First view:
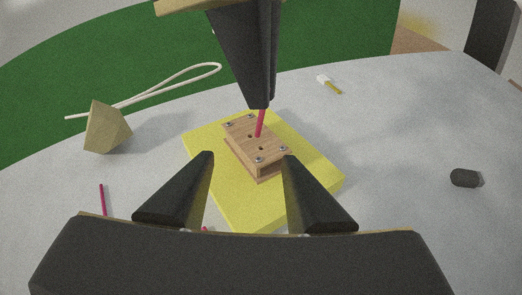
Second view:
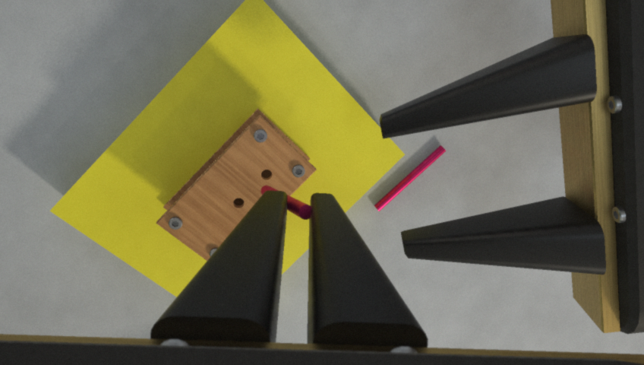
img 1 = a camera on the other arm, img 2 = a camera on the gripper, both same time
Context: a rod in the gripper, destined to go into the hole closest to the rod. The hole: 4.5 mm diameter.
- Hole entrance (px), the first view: x=261, y=147
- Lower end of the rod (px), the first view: x=257, y=135
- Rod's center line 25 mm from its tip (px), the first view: x=261, y=113
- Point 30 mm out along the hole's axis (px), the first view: x=260, y=116
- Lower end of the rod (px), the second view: x=266, y=190
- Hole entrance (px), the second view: x=266, y=174
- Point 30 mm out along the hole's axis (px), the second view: x=271, y=200
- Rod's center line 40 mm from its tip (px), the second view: x=298, y=207
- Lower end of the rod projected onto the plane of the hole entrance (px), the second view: x=264, y=181
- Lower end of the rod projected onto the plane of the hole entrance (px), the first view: x=257, y=146

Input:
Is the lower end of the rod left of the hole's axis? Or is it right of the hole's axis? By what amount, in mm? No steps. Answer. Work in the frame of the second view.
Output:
Left, 1 mm

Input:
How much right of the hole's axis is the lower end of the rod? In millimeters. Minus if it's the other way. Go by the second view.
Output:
-1

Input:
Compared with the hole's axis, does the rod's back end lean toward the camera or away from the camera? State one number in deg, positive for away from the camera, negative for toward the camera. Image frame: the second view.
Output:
-10

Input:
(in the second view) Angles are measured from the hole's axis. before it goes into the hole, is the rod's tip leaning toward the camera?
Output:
no

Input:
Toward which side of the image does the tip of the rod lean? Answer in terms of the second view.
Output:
Left

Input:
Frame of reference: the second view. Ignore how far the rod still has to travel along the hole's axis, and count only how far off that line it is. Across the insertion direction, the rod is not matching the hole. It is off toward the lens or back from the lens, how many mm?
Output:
Back from the lens, 3 mm.

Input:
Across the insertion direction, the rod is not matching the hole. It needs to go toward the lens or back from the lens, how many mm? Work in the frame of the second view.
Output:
Toward the lens, 3 mm.
